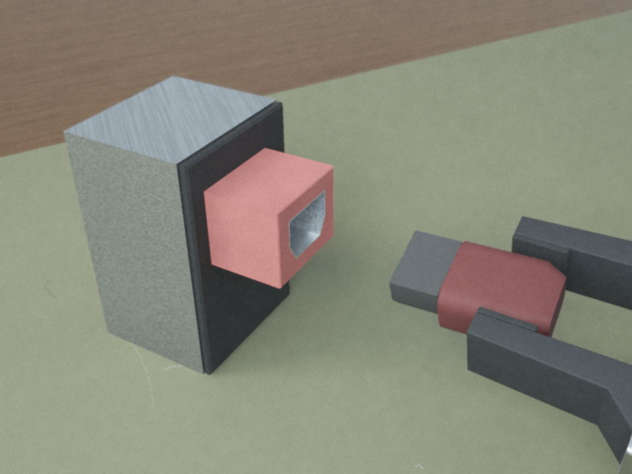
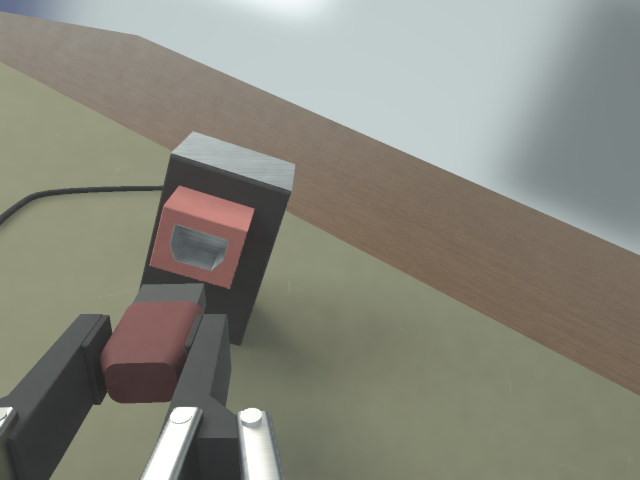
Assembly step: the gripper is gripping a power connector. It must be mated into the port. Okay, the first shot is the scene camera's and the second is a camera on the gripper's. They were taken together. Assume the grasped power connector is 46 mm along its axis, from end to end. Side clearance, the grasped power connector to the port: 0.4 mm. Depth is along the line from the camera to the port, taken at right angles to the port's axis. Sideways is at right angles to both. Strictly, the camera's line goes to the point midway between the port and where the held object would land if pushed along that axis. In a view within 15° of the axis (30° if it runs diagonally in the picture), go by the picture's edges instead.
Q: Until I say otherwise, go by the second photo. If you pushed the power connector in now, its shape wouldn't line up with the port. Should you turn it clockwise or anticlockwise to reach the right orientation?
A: Turn it clockwise.
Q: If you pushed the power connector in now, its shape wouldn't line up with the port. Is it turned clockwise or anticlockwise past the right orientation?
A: It's turned anticlockwise past it.
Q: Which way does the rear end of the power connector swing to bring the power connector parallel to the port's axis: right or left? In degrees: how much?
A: 2 degrees left
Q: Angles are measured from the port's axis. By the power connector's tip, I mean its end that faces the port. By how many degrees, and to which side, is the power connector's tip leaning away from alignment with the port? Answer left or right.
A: 2 degrees, left
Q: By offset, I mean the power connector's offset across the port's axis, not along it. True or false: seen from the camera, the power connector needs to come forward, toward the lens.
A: True
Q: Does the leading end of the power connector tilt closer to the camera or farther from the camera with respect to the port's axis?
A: Farther
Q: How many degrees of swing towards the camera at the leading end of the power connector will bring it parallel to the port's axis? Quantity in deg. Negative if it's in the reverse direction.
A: 2
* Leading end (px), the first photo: [404, 270]
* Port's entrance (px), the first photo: [307, 226]
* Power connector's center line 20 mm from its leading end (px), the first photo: [466, 287]
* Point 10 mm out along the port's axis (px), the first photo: [334, 234]
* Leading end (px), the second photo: [175, 302]
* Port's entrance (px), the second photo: [197, 249]
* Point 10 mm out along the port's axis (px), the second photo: [192, 259]
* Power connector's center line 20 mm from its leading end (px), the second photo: [163, 332]
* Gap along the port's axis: 34.3 mm
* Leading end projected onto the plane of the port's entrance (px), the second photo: [195, 261]
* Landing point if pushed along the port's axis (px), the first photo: [308, 240]
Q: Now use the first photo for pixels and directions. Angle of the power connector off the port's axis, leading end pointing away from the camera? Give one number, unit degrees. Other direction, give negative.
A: -1
